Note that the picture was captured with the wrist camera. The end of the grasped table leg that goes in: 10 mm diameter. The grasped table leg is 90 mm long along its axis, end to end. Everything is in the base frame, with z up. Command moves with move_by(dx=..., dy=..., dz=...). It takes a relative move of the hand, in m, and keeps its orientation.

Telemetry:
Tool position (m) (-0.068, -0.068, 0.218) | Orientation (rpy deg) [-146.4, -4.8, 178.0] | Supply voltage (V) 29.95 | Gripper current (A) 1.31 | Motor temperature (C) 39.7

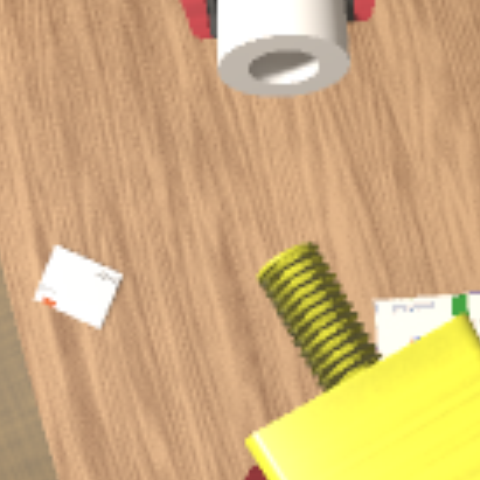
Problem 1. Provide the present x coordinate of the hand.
-0.068
